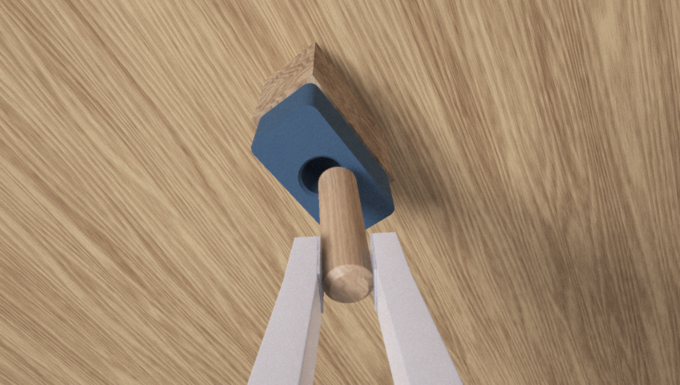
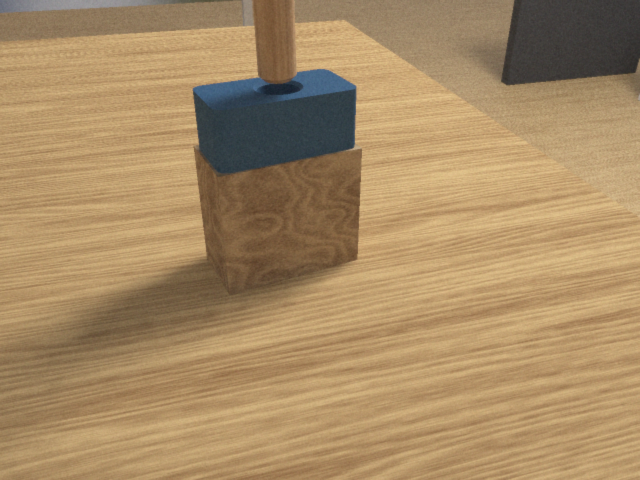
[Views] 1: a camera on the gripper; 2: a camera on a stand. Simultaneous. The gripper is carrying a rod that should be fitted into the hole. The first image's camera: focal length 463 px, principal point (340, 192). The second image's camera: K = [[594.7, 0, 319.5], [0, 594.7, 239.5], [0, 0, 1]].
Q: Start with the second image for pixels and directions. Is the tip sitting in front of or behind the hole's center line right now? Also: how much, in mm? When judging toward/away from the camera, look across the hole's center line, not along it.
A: 6 mm in front
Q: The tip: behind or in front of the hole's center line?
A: In front
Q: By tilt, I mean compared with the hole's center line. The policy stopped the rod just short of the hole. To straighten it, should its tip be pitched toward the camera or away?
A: Its tip should be pitched toward the camera.
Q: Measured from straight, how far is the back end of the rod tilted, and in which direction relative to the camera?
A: 2°, toward the camera
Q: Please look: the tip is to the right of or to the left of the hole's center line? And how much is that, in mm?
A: 0 mm
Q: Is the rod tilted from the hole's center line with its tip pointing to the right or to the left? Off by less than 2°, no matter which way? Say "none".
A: none
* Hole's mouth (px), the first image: (322, 177)
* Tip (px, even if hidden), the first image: (337, 181)
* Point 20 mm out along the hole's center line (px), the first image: (322, 204)
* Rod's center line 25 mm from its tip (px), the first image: (341, 217)
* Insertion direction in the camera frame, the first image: [-0.02, -0.52, 0.85]
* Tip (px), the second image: (277, 78)
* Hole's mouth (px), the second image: (278, 86)
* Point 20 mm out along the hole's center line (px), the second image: (276, 36)
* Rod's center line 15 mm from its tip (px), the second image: (275, 40)
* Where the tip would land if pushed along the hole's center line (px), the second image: (278, 91)
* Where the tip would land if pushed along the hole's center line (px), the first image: (336, 174)
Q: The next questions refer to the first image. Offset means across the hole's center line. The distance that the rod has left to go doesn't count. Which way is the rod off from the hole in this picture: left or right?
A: right
